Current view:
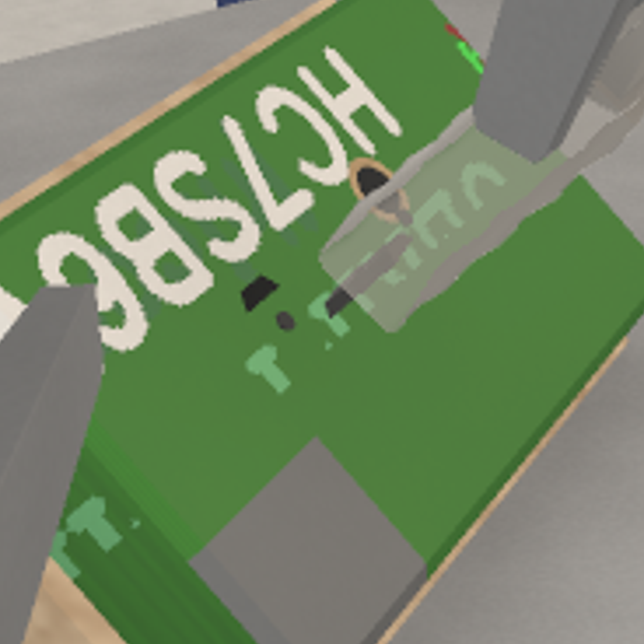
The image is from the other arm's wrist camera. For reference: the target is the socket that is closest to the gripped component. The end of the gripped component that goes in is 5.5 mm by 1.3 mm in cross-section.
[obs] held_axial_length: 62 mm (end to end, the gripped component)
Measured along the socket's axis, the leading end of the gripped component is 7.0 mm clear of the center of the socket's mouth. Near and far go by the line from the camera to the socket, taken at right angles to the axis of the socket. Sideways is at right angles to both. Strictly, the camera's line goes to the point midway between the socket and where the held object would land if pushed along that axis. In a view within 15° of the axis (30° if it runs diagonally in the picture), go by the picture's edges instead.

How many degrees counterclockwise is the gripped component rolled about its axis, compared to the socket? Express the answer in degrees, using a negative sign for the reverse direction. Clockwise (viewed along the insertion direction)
7
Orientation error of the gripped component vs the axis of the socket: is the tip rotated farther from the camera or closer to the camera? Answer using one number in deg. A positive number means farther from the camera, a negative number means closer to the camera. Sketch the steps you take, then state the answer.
Tip at (334, 300)
30 mm back along its center line: (561, 107)
If it were straight, that would be at (555, 113)
The difference has a component of 8.8 px farther from the camera
At about 5.57 px/mm, that's 8.8 / 5.57 = 1.6 mm
Its rear end leans asin(1.6 / 30) = 3° that way, so its tip points closer to the camera
So: -3
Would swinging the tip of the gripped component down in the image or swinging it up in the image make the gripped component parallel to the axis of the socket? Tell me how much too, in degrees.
0°
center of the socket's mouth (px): (257, 291)
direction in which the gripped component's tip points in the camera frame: [-0.69, 0.59, 0.41]
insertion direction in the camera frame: [-0.68, 0.57, 0.46]
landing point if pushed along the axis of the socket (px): (287, 340)
